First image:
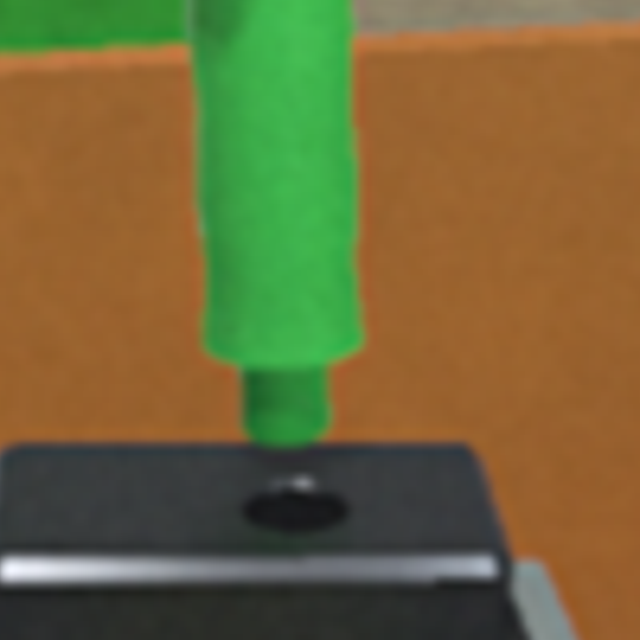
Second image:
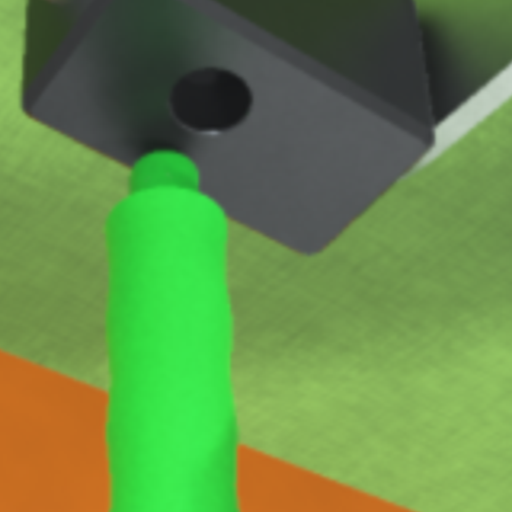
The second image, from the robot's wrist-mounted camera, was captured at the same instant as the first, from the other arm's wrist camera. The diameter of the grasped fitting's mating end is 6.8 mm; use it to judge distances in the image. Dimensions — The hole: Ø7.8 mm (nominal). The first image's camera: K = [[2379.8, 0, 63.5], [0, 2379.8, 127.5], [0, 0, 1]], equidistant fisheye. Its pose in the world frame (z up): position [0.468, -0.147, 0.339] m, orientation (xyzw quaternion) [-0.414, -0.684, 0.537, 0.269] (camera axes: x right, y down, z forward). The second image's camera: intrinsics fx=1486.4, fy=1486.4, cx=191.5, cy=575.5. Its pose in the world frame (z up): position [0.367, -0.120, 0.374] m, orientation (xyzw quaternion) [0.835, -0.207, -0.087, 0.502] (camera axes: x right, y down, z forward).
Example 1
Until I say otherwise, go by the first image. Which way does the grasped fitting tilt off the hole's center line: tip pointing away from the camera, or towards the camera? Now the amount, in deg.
3° towards

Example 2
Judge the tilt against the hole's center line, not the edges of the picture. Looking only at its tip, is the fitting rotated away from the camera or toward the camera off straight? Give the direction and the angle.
Toward the camera, 3°

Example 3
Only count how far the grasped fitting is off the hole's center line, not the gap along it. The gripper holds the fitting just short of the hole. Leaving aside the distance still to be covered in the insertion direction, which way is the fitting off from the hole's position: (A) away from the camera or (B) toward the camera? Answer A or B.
A

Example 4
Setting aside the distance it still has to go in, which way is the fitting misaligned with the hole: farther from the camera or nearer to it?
Farther

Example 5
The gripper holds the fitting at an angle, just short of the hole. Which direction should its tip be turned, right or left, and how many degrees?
Left, 3 degrees

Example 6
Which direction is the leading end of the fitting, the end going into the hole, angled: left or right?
right
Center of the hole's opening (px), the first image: (295, 507)
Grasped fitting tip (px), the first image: (286, 429)
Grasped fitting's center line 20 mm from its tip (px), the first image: (276, 170)
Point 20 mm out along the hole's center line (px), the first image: (302, 245)
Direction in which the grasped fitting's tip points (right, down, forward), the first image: [0.06, 0.97, 0.25]
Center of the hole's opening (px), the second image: (210, 102)
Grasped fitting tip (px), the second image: (164, 174)
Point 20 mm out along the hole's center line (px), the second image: (215, 255)
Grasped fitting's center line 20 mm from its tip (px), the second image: (169, 338)
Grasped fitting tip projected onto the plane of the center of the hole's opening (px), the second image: (164, 158)
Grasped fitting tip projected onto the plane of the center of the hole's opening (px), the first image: (285, 458)

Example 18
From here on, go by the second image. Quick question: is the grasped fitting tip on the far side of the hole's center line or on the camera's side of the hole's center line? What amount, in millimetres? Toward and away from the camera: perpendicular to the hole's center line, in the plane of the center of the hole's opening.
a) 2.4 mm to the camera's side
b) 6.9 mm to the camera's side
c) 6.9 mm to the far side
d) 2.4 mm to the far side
c

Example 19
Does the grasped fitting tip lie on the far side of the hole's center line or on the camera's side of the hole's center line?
Far side
